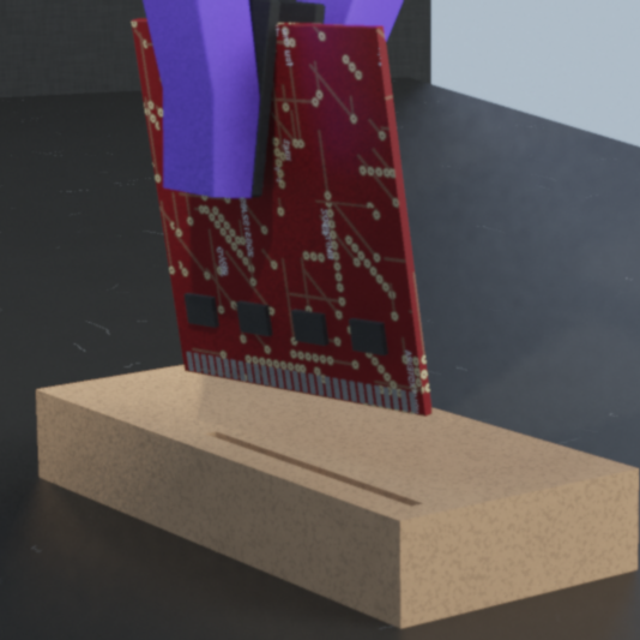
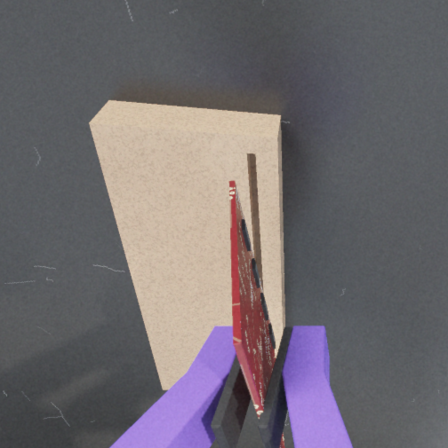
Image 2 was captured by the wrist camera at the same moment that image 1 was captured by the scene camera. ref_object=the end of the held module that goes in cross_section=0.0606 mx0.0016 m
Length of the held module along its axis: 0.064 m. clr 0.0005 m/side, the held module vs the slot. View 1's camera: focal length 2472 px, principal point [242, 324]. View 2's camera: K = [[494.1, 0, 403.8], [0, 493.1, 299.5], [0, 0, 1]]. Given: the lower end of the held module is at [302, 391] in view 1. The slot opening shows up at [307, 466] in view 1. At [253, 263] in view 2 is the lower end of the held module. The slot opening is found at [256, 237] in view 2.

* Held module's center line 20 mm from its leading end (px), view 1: [286, 280]
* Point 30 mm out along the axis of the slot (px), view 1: [305, 296]
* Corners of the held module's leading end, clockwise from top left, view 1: [188, 372], [194, 369], [428, 413], [421, 416]
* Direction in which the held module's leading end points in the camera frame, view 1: [0.14, 0.95, 0.27]
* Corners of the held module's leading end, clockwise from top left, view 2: [229, 183], [235, 183], [271, 324], [267, 325]
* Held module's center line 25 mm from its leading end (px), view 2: [257, 315]
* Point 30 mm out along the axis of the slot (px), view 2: [247, 293]
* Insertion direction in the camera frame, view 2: [-0.13, -0.66, 0.74]
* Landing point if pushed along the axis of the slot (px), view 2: [257, 240]
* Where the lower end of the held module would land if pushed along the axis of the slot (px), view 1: [303, 465]
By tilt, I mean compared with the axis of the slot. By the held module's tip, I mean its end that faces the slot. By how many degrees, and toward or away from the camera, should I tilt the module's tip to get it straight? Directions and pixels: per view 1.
4 degrees, toward the camera.
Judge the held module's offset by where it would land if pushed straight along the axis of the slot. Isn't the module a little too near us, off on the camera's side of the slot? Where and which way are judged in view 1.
No
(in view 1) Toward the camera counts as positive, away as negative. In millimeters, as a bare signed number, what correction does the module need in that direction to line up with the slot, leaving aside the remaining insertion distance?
0.9
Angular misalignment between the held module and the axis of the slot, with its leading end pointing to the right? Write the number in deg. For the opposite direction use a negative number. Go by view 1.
7
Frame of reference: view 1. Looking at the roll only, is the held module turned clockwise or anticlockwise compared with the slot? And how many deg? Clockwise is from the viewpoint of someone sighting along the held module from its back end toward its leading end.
8 degrees anticlockwise
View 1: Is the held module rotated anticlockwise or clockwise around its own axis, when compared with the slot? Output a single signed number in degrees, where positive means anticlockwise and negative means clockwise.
8
